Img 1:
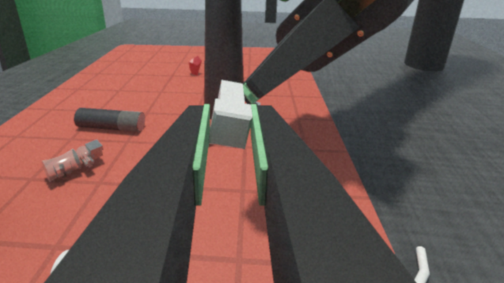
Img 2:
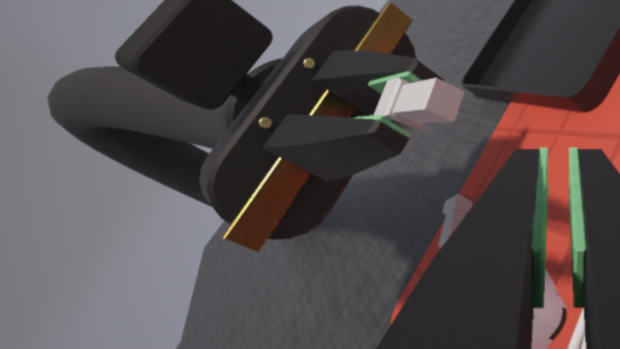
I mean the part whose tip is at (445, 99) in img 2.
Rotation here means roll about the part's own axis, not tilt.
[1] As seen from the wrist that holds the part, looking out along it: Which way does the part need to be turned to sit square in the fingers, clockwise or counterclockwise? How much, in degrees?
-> counterclockwise, 10.9°
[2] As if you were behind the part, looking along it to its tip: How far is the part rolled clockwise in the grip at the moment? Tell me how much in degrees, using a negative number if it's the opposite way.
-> 10.9
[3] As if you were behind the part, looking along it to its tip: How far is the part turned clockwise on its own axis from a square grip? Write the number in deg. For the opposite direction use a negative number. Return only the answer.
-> 10.9
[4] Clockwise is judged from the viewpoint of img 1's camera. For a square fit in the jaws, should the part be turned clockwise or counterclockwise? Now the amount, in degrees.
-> counterclockwise, 10.9°
